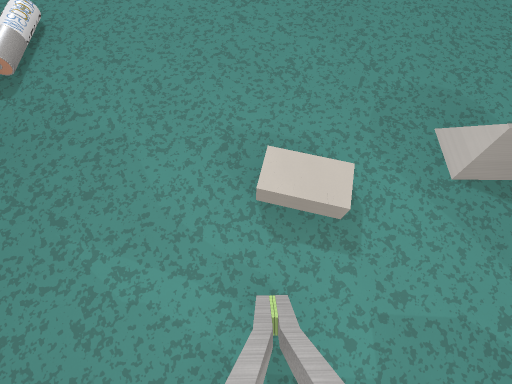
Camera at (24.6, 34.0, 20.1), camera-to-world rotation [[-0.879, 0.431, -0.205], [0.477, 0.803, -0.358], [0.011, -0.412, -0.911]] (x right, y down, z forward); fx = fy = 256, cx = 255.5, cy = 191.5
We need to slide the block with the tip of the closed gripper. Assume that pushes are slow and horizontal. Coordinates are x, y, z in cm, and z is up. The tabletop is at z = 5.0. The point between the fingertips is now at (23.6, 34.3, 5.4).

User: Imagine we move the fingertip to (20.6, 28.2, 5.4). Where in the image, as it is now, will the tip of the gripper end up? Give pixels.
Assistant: (264, 187)

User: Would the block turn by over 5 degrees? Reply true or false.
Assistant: true

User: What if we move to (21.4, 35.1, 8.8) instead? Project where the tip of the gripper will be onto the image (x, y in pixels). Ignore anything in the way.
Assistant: (332, 292)

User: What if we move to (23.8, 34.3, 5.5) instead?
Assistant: (268, 306)

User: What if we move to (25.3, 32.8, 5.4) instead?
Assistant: (230, 292)

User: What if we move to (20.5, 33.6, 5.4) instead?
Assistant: (313, 262)

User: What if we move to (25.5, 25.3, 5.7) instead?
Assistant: (174, 181)
